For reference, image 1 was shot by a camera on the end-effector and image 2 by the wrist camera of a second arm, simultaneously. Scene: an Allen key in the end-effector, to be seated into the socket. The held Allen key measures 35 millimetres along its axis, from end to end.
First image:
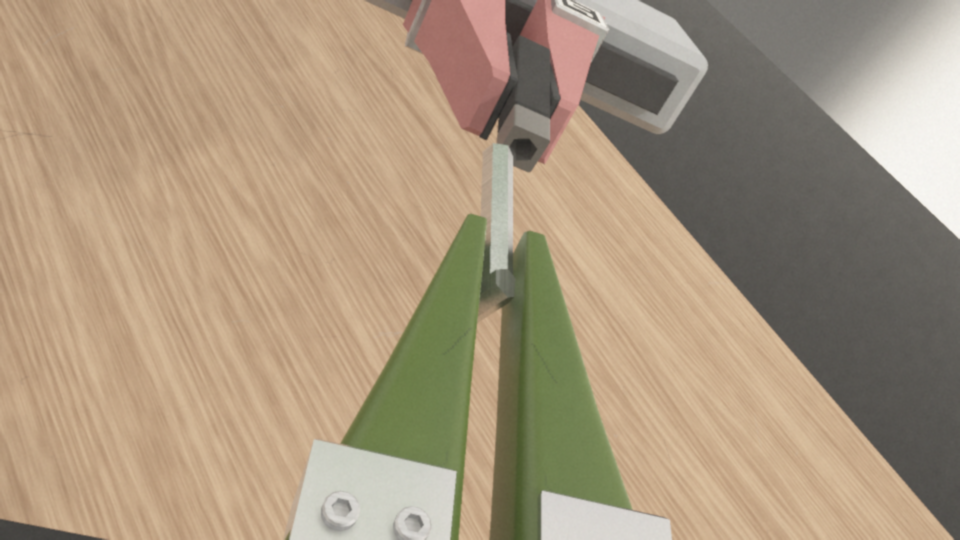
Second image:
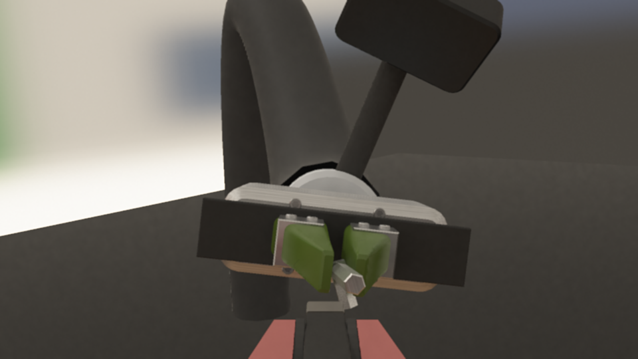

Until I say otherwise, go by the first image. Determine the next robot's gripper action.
Swing the Allen key's tail end 2° left and 8° to the near side, pivoting on its leading end. Turn it 16° counterclockwise, as seen from its tail end. Move the Allen key 5 mm right and 8 mm to the far side. Then guide it straight in.
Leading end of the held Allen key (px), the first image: x=497, y=152
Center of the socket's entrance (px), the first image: x=522, y=149
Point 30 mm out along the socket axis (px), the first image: x=518, y=246
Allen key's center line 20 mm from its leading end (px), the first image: x=496, y=233
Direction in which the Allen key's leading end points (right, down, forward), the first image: [0.02, -0.78, 0.62]
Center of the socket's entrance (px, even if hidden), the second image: x=325, y=321
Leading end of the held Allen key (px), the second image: x=354, y=284
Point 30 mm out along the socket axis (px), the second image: x=324, y=289
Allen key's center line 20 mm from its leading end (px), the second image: x=344, y=275
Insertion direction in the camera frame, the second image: [0.00, 0.07, -1.00]
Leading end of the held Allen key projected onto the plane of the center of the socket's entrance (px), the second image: x=358, y=297
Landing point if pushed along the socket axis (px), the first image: x=500, y=114
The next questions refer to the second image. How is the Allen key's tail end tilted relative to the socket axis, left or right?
Left
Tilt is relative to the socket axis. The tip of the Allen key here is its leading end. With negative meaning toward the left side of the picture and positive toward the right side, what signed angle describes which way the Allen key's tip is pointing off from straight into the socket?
+6°
